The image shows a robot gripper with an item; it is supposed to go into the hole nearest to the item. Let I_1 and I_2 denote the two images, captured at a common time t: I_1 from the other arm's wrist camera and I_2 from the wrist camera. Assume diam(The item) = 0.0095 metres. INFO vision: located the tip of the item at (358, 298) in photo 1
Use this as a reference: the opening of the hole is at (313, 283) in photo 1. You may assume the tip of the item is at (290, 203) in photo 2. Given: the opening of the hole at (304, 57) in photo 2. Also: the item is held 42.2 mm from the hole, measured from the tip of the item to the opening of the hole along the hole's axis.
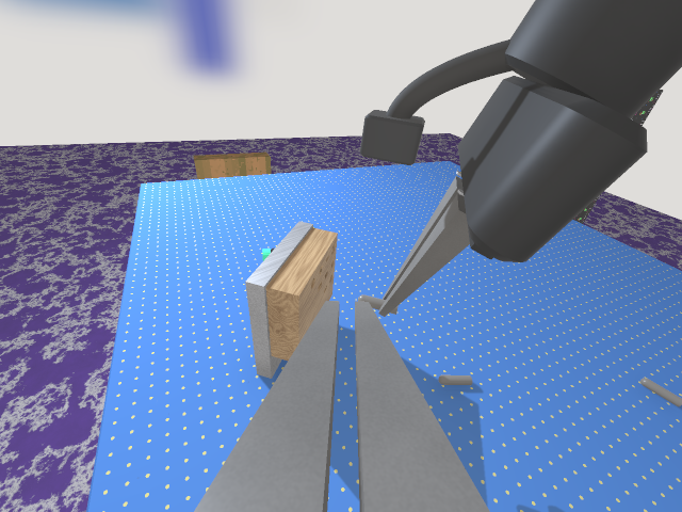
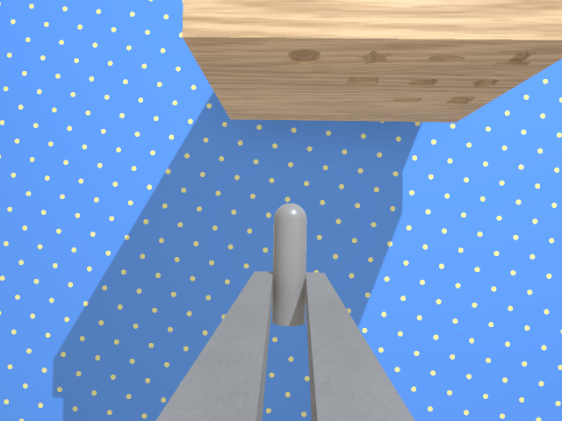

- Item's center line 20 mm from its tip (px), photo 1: (380, 304)
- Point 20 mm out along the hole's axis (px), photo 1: (334, 288)
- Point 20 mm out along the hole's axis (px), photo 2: (303, 126)
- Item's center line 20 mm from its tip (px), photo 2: (289, 272)
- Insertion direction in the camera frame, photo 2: [0.02, -1.00, 0.03]
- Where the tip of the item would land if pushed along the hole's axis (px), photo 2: (293, 59)
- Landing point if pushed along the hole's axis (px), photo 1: (311, 286)
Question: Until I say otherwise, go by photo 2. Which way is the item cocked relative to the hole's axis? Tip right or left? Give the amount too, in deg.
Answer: 0°
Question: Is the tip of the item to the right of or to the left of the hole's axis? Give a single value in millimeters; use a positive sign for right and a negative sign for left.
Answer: -3.2
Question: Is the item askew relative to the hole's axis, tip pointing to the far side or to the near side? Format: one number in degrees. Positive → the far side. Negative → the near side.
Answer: 0
